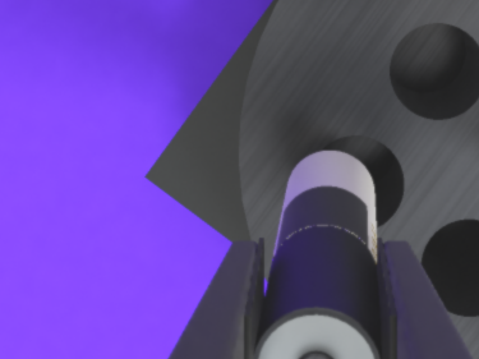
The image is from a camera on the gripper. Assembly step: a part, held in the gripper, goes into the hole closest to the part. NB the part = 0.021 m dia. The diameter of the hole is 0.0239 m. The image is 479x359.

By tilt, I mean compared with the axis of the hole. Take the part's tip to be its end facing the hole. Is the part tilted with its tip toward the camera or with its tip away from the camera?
It's tilted 7° with its tip toward the camera.
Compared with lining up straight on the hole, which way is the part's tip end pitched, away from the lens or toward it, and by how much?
Toward the lens, 7°
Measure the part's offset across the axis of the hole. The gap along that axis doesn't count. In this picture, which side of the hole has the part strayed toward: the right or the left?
It has strayed toward the left.
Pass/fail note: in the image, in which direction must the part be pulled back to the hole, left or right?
Right
